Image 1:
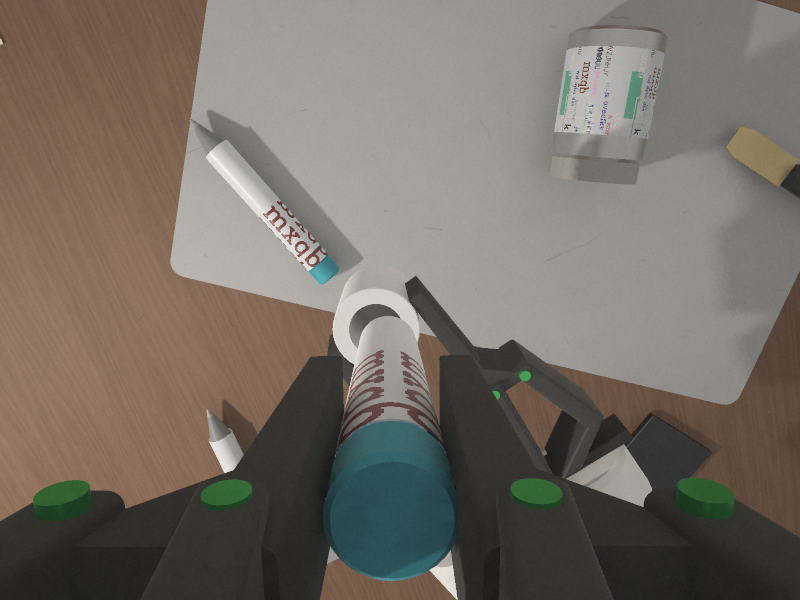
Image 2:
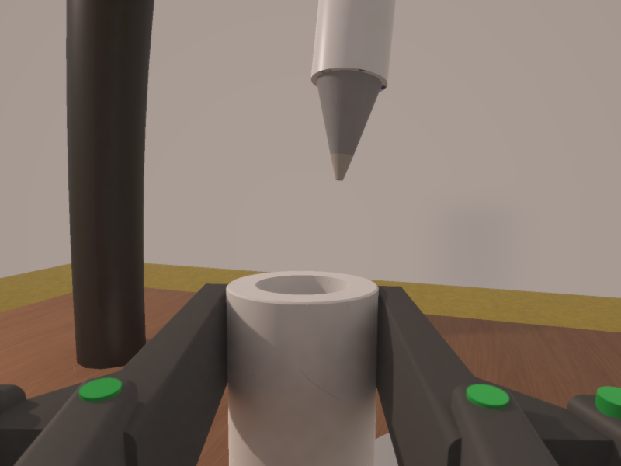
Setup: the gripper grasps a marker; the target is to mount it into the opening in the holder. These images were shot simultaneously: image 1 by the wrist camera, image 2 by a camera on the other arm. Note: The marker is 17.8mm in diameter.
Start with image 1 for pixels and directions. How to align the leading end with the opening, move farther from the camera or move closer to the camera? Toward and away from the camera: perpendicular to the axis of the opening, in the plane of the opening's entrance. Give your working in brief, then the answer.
Image 1: leading end at [387, 330], opening at [376, 330]
Image 2: leading end at [339, 179], opening at [302, 284]
Let g be the gap along the axis, d the offset away from image 1's camera, and s the offset to the right in image 1
s ≈ 4.2 mm
In image 1 it looks -0.2 mm out along the axis: 0.32 g + 0.95 d - 0.03 s = -0.2
In image 2 it looks 24.1 mm out along the axis: 0.98 g - 0.16 d - 0.13 s = 24.1
Solving: g = 23.8 mm, d = -8.1 mm
=> Farther

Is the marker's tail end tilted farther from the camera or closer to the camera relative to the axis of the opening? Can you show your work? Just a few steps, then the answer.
If it were straight, the marker would be seen about 19° from end-on
It's seen about 11° from end-on
Its tail end leans 19 - 11 = 8° closer to the camera, so its leading end points farther from the camera
=> Closer

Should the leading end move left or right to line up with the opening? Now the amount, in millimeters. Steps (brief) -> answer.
Leading end at [387, 330], opening at [376, 330]
Gap along the axis ≈ 23.9 mm
Pushed straight in, it lands at [388, 311]
Its miss has a component of 10.8 px right
Scale that way ≈ 2.54 px/mm
Offset = 10.8 / 2.54 = 4.3 mm
=> 4.3 mm left

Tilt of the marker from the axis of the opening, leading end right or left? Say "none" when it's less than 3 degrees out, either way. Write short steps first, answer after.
Leading end at [387, 330]
50 mm back along its center line: [388, 365]
If it were straight, that would be at [386, 390]
The difference has a component of 0.9 px right
At about 3.74 px/mm, that's 0.9 / 3.74 = 0.2 mm
Its tail end leans asin(0.2 / 50) = 0° that way
=> none
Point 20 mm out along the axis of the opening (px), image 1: [374, 347]
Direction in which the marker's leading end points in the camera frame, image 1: [-0.01, -0.15, 0.99]
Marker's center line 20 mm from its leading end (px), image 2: [347, 94]
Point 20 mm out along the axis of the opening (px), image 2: [302, 196]
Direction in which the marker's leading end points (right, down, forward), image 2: [-0.10, 1.00, 0.00]
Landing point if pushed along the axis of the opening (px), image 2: [338, 281]
